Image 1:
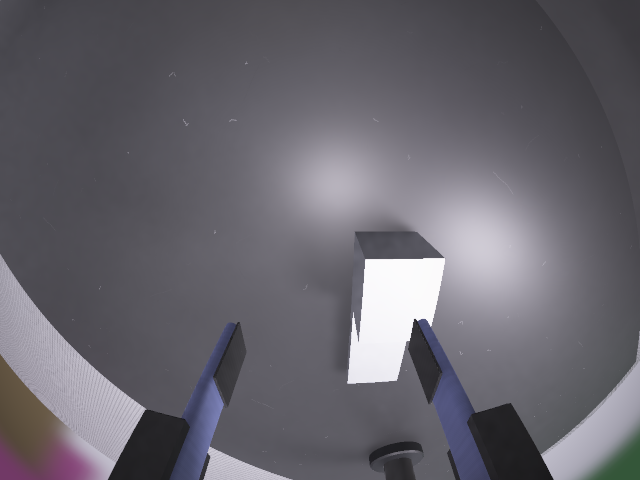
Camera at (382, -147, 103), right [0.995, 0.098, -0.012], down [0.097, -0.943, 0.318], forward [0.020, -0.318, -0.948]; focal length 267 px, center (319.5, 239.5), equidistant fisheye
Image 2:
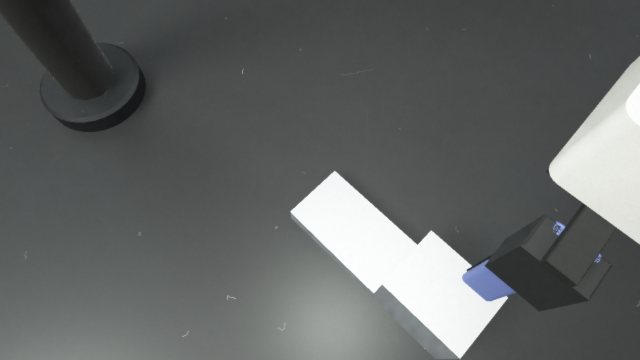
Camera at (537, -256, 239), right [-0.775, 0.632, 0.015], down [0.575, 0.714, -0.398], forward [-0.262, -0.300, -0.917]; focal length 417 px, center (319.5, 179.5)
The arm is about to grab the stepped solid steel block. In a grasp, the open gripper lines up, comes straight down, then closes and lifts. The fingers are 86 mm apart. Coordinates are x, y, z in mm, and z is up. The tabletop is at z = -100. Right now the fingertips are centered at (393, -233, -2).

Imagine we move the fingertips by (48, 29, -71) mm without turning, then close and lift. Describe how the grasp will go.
It swings in the fingers, since they grip too far from its center of mass.

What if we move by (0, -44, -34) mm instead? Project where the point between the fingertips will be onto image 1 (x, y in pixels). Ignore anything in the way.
(319, 355)

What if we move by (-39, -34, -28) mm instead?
(261, 343)

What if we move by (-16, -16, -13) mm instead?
(295, 342)

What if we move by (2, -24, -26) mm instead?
(325, 342)

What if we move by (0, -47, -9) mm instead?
(318, 385)

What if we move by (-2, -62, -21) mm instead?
(313, 385)

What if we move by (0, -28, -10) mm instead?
(321, 363)
